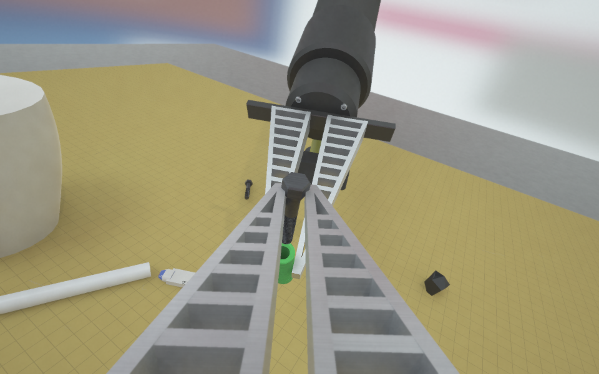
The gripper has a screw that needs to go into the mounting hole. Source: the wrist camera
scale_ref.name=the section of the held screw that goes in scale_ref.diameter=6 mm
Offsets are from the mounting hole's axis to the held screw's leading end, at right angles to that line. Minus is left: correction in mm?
-1.7 mm

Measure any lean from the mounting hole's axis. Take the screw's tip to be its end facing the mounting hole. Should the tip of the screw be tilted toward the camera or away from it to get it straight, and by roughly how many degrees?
Away from the camera, 6.7°

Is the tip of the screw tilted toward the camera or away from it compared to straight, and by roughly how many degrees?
Toward the camera, 6.7°

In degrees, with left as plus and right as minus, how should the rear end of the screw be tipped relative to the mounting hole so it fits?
+6.3°

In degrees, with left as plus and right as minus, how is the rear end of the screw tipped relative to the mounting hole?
-6.3°

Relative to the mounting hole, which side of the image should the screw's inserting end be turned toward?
Right

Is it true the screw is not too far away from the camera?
Yes

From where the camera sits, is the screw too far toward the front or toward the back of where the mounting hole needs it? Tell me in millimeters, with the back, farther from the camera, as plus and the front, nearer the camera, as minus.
-1.5 mm
